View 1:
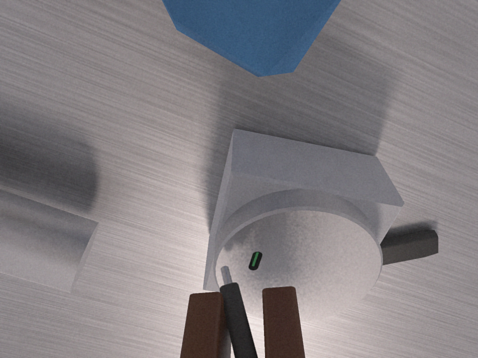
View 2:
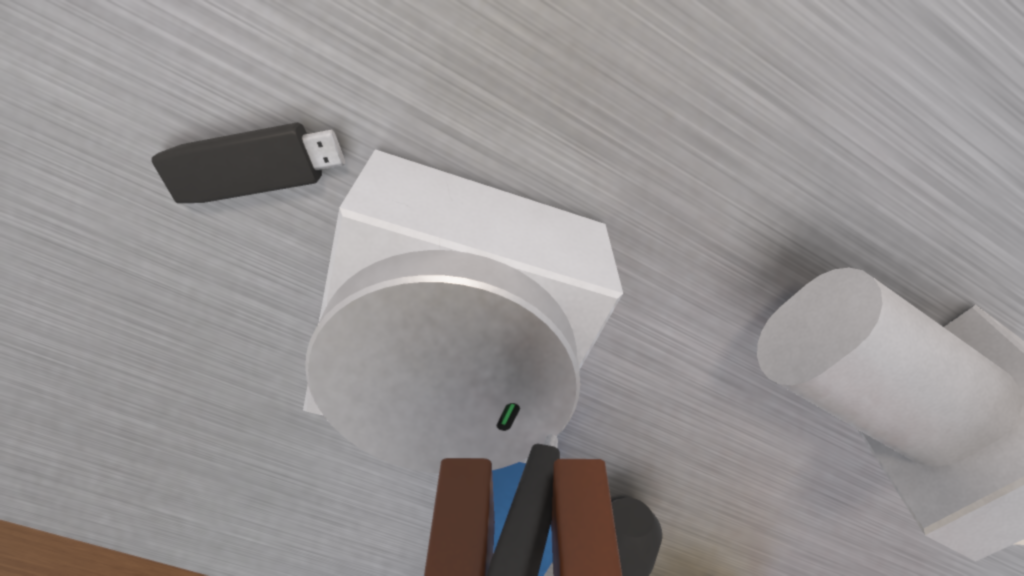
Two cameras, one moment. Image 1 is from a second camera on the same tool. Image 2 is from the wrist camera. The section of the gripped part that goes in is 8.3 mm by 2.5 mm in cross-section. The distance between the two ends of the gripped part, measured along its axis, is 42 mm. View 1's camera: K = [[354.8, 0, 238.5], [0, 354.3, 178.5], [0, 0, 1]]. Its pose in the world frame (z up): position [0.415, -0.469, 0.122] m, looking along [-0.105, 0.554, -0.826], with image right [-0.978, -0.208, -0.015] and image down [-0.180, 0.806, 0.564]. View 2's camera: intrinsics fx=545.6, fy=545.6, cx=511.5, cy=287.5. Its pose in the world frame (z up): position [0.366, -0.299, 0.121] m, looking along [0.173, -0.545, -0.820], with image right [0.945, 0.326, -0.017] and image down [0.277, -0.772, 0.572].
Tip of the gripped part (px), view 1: [225, 271]
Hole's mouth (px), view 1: [255, 261]
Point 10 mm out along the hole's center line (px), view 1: [256, 286]
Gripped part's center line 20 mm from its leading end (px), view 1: [241, 336]
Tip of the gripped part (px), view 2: [551, 450]
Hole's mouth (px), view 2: [508, 417]
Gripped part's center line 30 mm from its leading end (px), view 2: [517, 564]
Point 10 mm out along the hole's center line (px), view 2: [506, 455]
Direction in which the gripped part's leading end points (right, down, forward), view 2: [0.24, -0.32, 0.91]
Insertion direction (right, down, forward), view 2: [0.02, -0.57, 0.82]
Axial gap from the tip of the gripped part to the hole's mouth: 6.2 mm
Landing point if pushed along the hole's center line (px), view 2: [550, 427]
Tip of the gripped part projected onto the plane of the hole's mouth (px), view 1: [226, 256]

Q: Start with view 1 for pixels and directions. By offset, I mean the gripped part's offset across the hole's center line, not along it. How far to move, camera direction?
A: 1.8 mm away from the camera.

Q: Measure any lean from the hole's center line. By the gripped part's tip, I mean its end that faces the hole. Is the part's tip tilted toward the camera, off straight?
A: Yes.

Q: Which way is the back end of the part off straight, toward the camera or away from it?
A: Away from the camera, by 14°.

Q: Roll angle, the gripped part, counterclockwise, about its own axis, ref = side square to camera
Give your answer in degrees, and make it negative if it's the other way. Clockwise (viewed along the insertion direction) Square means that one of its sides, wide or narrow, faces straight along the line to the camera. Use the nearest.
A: +1

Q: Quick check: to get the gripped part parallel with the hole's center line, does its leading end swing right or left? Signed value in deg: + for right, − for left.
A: +15

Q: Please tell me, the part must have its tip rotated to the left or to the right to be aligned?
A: To the right.

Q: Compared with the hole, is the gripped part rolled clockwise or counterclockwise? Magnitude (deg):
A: Counterclockwise, 20°

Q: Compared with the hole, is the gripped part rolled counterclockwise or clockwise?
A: Counterclockwise

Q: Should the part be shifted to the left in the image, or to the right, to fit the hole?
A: It should be shifted to the right.

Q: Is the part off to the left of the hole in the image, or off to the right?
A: It's off to the left.

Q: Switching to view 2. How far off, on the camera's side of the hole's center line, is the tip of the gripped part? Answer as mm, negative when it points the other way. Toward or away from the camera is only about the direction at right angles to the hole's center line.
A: -3.3

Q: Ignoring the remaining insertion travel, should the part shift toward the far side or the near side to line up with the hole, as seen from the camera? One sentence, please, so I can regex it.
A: It should shift toward the near side.
